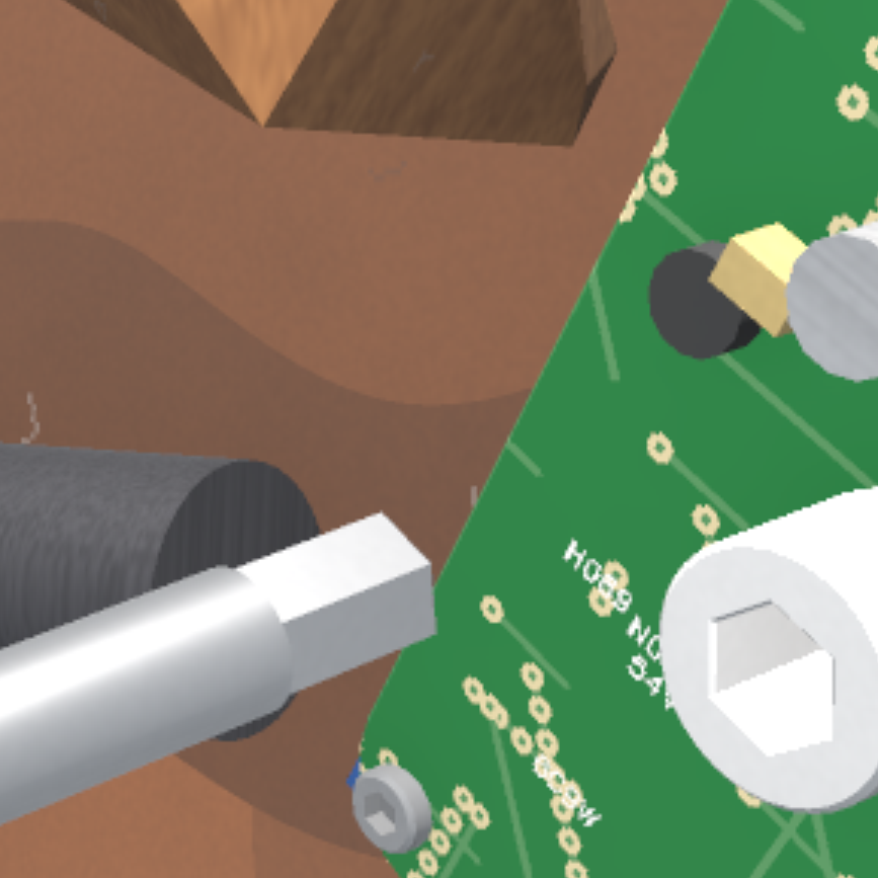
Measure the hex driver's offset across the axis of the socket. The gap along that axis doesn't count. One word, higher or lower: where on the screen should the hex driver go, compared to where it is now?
lower
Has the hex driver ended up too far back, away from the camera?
Yes
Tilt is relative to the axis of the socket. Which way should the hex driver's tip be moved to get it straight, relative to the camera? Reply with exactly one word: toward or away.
away
